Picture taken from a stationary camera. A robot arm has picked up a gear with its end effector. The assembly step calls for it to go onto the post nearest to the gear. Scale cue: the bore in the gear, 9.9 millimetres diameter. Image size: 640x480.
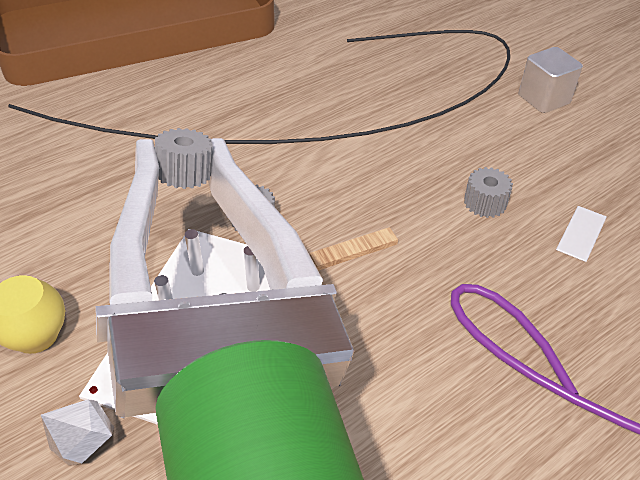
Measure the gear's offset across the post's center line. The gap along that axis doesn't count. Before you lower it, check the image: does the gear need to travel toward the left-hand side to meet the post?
Yes

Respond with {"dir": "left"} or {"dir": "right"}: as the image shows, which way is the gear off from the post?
{"dir": "right"}

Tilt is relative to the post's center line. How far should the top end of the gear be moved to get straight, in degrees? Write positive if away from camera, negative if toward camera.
-10°

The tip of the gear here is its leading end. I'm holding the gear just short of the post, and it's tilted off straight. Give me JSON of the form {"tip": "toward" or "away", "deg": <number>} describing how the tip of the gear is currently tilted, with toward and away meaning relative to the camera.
{"tip": "toward", "deg": 10}

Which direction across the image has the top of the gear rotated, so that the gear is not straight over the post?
Right
